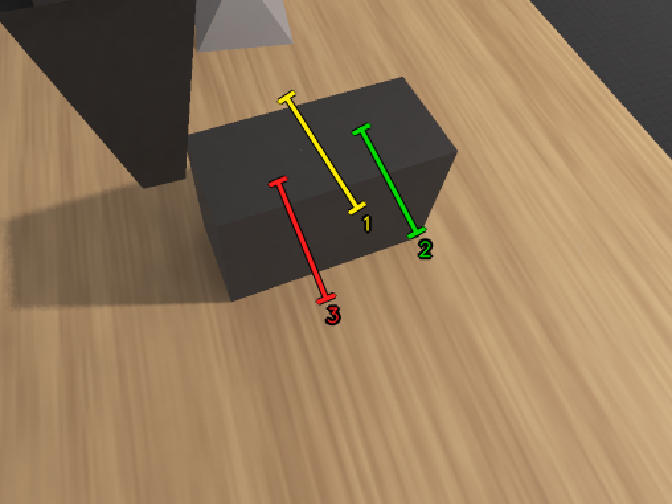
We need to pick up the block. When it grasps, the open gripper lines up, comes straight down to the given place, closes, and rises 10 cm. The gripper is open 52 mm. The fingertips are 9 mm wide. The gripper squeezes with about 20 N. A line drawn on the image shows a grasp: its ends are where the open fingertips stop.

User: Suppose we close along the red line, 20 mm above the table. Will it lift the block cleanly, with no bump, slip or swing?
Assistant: No
